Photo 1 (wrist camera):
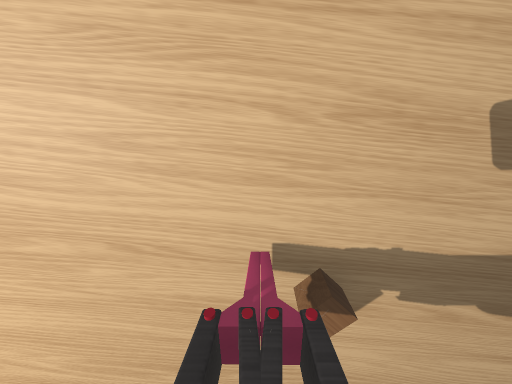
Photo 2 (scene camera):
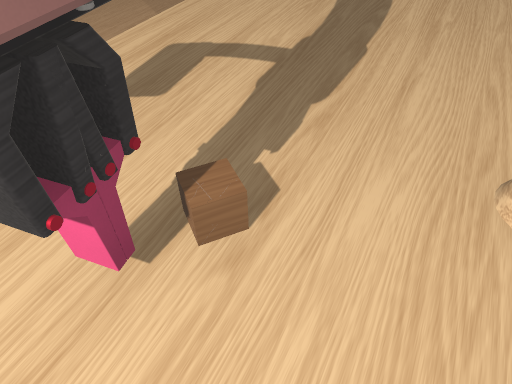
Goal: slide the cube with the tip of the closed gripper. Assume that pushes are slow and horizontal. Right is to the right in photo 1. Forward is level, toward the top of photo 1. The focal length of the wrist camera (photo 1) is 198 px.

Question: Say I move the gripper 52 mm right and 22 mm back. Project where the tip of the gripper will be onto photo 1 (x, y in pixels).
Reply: [338, 294]

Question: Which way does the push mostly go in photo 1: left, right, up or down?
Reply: right

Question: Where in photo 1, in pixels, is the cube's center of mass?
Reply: [322, 302]

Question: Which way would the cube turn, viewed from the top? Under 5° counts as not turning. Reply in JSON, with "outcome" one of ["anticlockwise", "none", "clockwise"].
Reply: {"outcome": "clockwise"}
